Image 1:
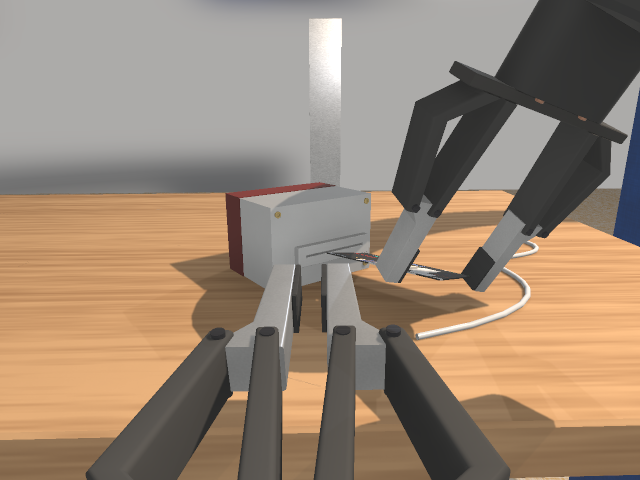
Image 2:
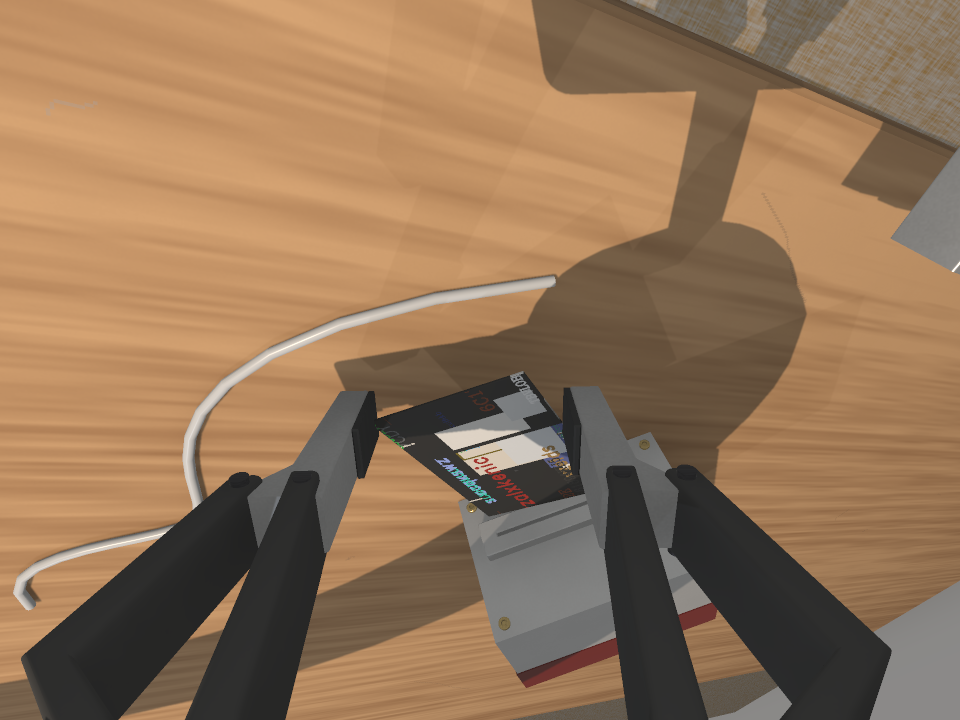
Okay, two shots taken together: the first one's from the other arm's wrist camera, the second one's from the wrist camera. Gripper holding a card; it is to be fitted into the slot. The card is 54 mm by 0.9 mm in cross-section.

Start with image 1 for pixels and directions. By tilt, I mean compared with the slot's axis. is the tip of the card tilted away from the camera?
no
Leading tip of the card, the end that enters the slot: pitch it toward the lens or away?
Away
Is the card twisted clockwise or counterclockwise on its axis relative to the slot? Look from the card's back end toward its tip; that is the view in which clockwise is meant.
clockwise
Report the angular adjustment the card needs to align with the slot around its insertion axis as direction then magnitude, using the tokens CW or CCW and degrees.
CCW 15
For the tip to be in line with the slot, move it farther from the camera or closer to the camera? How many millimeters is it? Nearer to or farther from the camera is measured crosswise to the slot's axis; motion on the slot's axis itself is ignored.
2 mm closer
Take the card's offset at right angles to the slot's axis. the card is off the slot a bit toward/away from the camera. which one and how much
away, 2 mm
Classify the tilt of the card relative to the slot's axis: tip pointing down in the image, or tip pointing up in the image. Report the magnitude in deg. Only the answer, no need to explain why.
6° down
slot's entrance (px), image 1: (335, 250)
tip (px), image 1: (347, 253)
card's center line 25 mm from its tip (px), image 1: (375, 259)
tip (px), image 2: (548, 501)
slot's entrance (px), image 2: (557, 512)
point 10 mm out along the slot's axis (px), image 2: (554, 501)
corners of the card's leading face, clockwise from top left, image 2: (492, 514), (608, 486), (608, 488), (492, 516)
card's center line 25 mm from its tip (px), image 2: (523, 477)
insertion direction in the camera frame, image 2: [0.23, 0.65, 0.73]
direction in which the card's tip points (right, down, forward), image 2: [0.46, 0.54, 0.70]
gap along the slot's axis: 11 mm
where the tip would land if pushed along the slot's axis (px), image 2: (551, 514)
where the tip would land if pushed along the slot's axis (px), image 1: (338, 249)
